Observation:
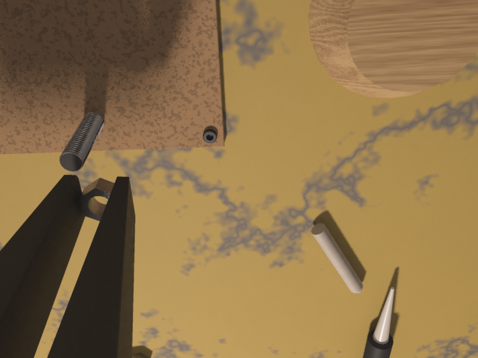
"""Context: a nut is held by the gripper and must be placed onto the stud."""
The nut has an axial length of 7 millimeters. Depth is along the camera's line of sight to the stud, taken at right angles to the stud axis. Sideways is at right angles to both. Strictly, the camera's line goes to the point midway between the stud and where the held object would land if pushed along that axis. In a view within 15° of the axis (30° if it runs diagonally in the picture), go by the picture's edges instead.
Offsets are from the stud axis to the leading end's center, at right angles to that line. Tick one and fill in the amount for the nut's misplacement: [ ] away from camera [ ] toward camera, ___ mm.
Away from camera, 6.8 mm
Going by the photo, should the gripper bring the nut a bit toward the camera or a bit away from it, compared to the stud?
A bit toward the camera, 6.8 mm.
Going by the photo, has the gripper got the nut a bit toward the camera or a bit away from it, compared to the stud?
A bit away from the camera, 6.8 mm.
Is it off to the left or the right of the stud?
right
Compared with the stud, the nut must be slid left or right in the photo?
Left
